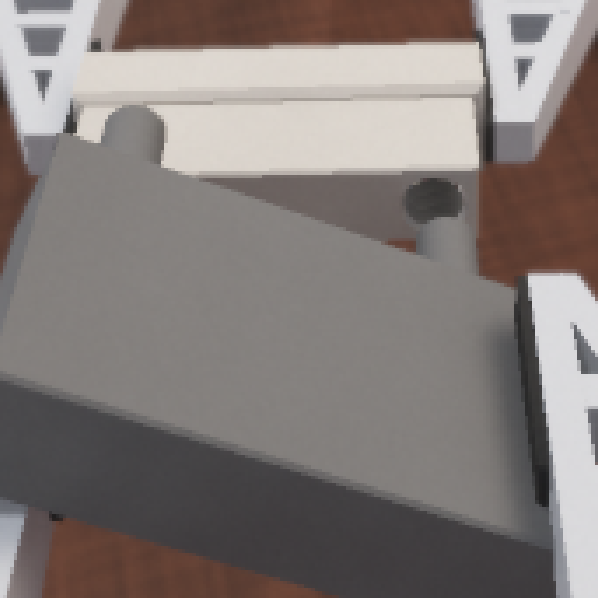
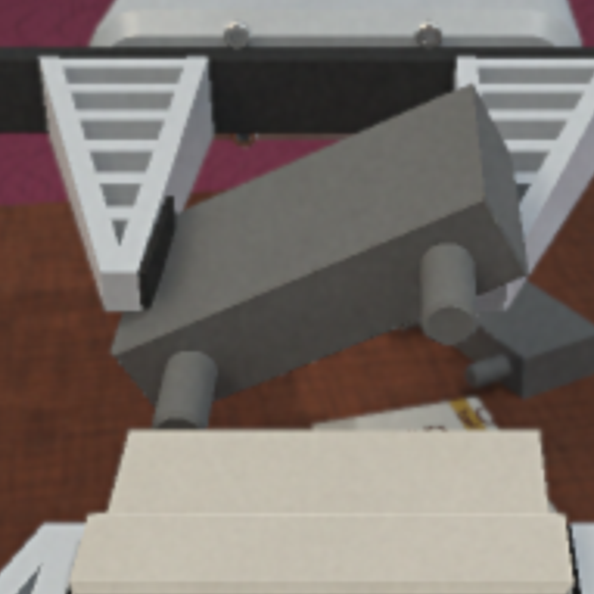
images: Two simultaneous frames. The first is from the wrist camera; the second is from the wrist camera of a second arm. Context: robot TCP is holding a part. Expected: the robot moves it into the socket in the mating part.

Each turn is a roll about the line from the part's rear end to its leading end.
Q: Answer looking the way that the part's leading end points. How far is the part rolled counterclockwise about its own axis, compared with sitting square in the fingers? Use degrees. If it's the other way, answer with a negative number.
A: -26.5
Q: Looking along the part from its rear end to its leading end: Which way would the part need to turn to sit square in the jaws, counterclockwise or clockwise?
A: Counterclockwise
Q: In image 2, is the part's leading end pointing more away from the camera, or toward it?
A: Toward
